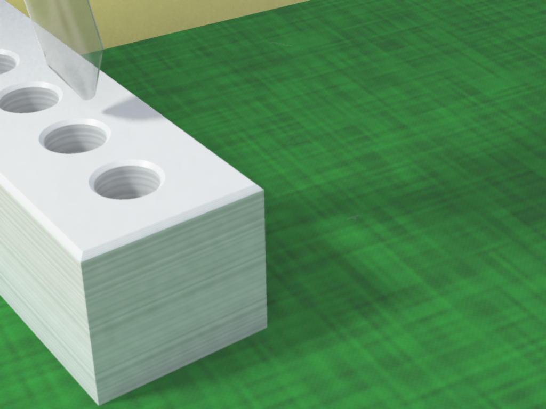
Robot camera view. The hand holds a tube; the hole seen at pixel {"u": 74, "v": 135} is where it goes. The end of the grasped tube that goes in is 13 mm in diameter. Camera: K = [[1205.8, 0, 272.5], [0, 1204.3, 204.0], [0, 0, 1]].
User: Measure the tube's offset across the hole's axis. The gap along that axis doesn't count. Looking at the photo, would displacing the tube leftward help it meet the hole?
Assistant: Yes
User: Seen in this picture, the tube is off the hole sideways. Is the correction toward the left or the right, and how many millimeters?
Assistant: Toward the left, 4 mm
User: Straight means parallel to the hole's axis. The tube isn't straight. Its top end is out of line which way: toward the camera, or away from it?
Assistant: toward
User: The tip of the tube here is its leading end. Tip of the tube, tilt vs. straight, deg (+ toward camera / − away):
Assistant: -8°
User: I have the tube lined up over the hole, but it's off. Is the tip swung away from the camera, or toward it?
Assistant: Away from the camera.
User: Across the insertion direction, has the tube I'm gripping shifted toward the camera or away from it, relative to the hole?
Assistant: It has shifted away from the camera.
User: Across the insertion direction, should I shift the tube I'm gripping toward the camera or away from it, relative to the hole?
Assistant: I should shift it toward the camera.
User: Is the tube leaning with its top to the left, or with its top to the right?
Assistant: Top to the left
